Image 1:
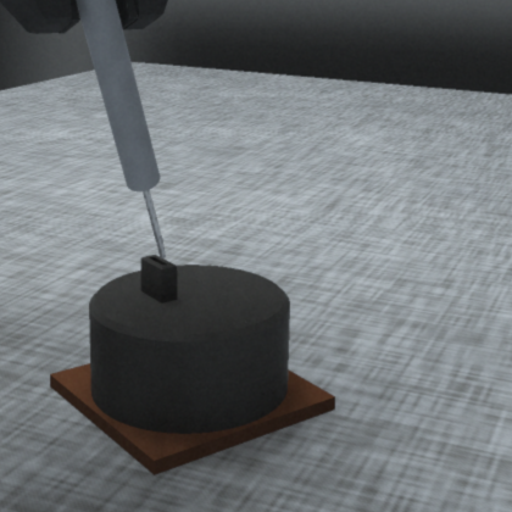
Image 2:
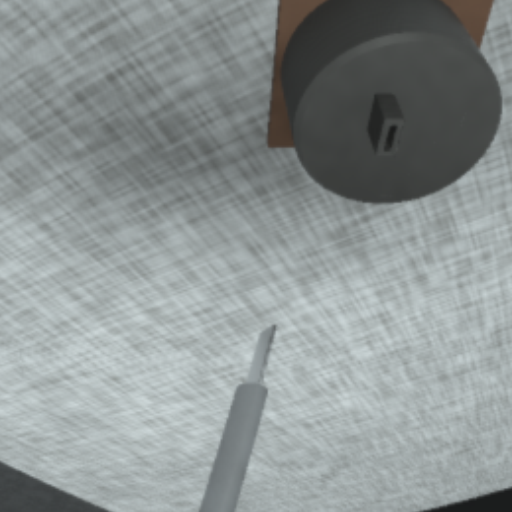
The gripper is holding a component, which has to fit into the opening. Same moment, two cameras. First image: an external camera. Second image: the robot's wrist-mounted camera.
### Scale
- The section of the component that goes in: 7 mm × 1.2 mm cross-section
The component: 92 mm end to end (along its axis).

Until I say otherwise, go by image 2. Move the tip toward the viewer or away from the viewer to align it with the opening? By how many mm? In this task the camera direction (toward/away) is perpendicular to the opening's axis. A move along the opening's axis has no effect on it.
33.8 mm toward
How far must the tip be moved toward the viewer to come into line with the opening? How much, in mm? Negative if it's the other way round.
33.8
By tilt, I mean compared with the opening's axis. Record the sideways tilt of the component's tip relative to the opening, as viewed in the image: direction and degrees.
Right, 18°
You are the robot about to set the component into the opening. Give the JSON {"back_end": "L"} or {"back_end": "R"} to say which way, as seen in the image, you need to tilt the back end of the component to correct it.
{"back_end": "R"}
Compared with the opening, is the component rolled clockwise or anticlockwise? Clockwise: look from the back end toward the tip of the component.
Clockwise
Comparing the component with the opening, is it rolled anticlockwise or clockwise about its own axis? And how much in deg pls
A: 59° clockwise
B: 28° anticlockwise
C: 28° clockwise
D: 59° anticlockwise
C
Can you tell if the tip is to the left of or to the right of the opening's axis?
Left
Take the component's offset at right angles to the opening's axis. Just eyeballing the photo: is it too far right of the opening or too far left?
It's too far left.
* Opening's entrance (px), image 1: (158,260)
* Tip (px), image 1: (161,249)
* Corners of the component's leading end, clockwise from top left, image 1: (157,242), (163,240), (166,258), (160,259)
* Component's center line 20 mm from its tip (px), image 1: (138,163)
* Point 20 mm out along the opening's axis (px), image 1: (158,184)
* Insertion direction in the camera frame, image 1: [-0.03, 0.97, 0.25]
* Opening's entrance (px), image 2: (390,139)
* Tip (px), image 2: (268,329)
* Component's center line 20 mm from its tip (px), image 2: (247,404)
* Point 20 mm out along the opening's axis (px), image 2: (413,206)
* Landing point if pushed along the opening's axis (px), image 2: (262,266)
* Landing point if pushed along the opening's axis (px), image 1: (162,339)
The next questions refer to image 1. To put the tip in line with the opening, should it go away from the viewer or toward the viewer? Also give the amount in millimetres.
49.1 mm away
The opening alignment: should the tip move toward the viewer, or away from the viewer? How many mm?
49.1 mm away
